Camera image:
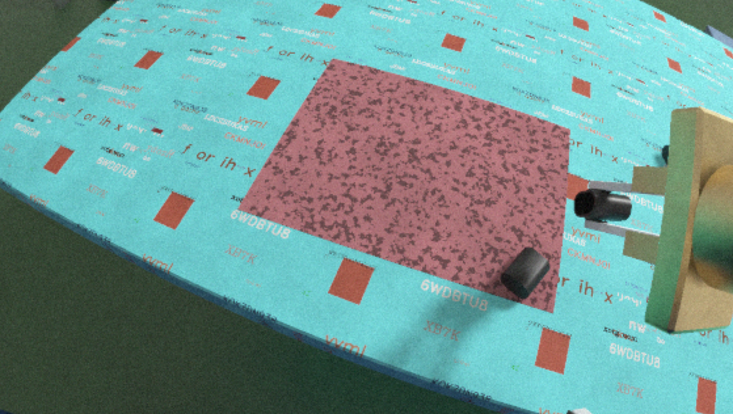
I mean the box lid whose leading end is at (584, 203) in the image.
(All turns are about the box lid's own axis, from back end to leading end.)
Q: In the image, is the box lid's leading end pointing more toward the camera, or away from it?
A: toward
